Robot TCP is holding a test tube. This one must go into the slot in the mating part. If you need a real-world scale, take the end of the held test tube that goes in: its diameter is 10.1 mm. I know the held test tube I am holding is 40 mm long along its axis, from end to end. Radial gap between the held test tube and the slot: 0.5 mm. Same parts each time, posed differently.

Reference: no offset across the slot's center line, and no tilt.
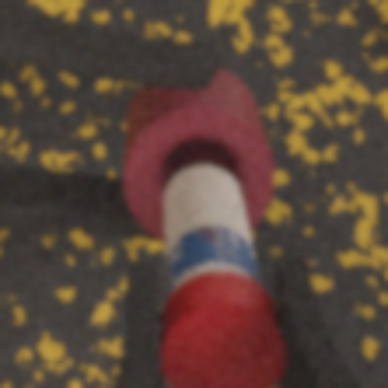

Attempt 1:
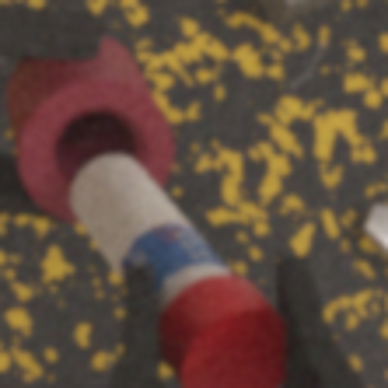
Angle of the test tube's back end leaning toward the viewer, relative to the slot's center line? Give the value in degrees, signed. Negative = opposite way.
-6
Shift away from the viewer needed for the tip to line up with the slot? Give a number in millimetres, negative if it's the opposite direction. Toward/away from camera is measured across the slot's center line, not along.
-3
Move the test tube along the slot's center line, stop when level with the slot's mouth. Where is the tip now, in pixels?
(101, 174)

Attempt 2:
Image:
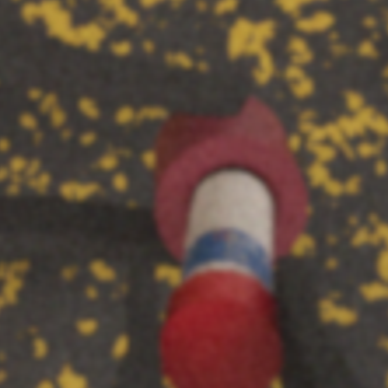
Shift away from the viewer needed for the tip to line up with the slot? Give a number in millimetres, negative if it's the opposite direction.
+2
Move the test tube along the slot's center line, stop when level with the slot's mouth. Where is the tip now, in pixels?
(229, 194)

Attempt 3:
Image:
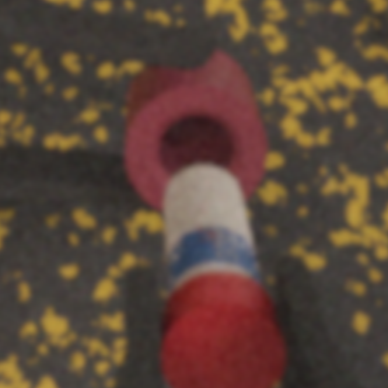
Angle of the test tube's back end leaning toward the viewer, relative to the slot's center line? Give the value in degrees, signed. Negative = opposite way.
0
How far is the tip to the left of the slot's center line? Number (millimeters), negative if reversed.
0
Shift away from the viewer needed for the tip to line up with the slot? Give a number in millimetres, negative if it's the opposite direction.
0
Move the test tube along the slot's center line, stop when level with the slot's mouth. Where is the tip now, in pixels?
(196, 153)
